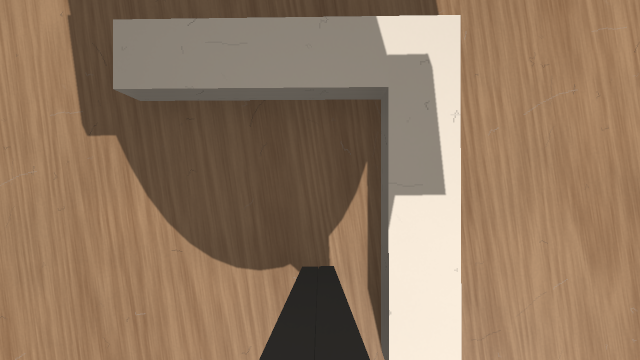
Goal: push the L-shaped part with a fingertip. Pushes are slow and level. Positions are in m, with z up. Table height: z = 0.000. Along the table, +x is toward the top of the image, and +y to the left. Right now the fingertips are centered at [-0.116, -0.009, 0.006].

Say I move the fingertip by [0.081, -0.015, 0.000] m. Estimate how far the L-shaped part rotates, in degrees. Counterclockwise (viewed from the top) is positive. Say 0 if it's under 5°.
0

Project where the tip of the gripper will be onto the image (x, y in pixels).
[367, 17]

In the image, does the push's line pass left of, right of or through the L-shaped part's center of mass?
Through it
